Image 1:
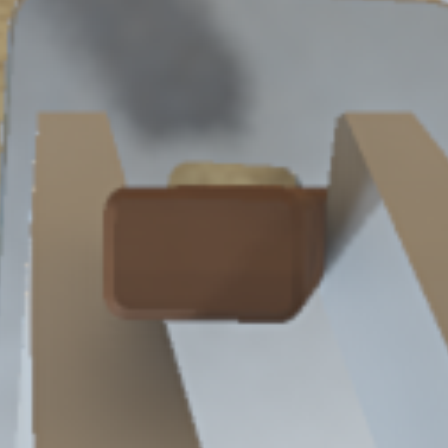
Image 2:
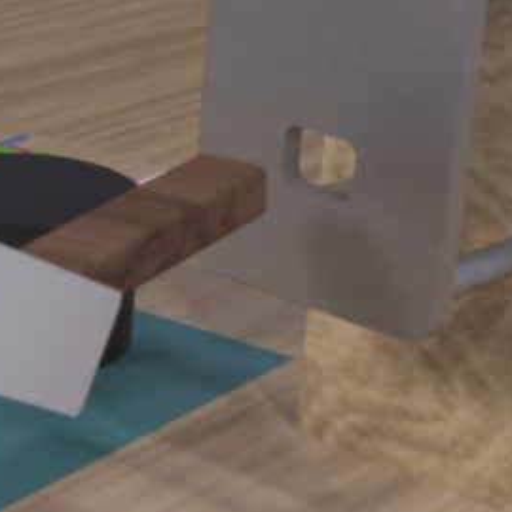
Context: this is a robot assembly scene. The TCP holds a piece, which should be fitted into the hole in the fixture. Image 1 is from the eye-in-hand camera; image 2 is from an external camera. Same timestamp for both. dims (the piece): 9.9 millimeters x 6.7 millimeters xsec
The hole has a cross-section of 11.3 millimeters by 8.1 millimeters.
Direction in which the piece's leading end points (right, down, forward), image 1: [0.24, 0.05, 0.97]

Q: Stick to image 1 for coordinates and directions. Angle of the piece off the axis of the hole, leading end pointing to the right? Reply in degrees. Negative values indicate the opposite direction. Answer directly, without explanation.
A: 9

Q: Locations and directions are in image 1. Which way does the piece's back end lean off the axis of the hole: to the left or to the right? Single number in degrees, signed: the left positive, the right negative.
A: 9
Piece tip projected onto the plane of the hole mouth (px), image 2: (308, 161)
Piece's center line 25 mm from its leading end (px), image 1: (259, 232)
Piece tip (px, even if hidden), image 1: (273, 227)
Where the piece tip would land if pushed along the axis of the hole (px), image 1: (251, 212)
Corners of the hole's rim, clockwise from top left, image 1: (169, 159), (303, 168), (297, 263), (163, 254)
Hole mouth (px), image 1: (233, 211)
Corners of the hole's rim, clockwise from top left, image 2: (285, 122), (356, 144), (350, 207), (279, 183)
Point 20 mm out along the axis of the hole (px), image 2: (214, 194)
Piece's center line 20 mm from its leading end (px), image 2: (144, 231)
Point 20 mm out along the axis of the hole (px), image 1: (261, 231)

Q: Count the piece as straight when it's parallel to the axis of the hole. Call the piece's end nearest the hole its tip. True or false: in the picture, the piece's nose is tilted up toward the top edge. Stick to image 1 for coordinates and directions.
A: False

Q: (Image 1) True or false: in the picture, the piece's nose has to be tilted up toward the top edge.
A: True
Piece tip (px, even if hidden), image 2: (233, 182)
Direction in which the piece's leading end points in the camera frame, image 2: [0.53, -0.32, 0.79]
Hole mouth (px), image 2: (317, 164)
